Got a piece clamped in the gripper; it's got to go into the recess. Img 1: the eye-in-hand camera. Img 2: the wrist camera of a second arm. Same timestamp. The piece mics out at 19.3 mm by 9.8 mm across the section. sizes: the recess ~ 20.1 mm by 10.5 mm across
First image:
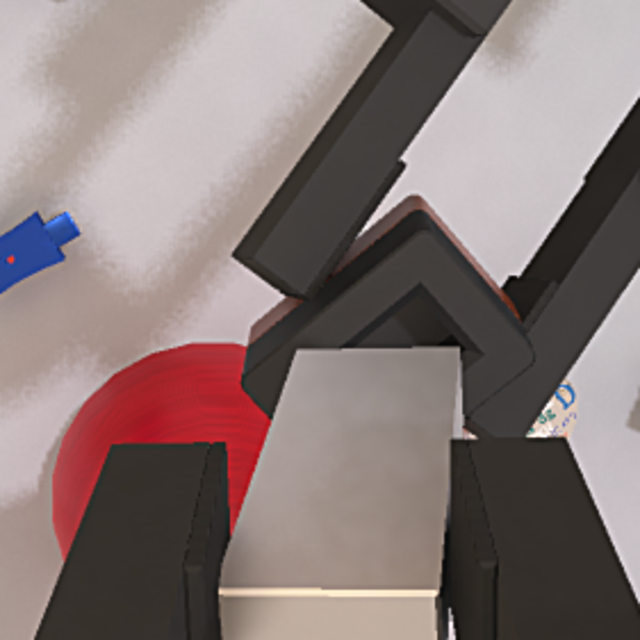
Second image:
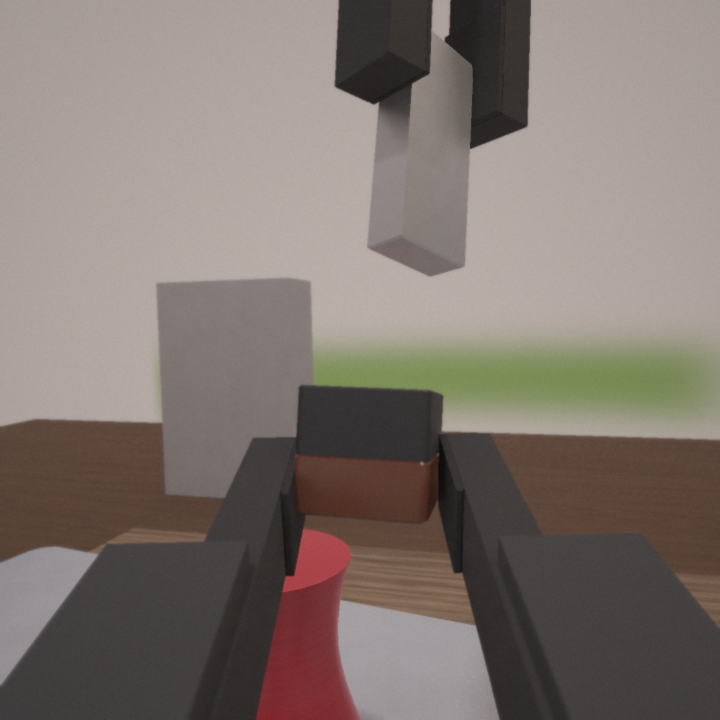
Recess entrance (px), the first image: (387, 371)
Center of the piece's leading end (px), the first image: (380, 384)
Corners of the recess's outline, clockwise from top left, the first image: (309, 388), (419, 299), (467, 353), (357, 440)
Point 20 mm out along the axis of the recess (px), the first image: (394, 424)
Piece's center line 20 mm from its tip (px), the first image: (363, 467)
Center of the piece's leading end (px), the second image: (416, 258)
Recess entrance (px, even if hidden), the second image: (378, 389)
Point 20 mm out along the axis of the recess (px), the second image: (382, 296)
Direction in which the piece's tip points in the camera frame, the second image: [-0.08, 0.97, -0.22]
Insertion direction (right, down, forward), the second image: [-0.04, 1.00, -0.07]
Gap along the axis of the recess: 27.3 mm
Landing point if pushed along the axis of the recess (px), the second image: (411, 390)
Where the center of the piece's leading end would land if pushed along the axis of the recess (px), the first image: (373, 316)
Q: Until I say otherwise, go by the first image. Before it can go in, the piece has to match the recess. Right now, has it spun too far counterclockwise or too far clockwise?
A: clockwise
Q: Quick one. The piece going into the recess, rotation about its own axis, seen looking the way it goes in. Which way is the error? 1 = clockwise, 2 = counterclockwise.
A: 1
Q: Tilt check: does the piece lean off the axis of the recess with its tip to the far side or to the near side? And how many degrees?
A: Near side, 5°
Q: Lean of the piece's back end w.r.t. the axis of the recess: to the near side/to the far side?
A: Far side
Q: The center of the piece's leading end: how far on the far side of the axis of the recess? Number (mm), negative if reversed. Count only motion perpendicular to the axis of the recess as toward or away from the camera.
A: -8.2
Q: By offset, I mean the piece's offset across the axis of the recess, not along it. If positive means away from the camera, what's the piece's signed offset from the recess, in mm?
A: -8.2 mm
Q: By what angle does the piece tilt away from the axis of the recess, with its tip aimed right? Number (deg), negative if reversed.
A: 8
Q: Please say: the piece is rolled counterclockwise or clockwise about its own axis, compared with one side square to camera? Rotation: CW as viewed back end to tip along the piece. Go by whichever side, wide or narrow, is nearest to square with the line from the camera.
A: Counterclockwise
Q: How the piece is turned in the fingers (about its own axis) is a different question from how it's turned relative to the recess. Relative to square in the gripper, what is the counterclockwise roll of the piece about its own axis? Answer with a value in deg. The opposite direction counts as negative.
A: 3
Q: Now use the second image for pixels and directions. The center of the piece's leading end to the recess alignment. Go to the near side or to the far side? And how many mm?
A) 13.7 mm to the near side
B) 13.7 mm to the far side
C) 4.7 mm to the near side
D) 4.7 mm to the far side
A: D
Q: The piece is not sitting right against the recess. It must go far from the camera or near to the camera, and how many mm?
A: Far from the camera, by 4.7 mm.
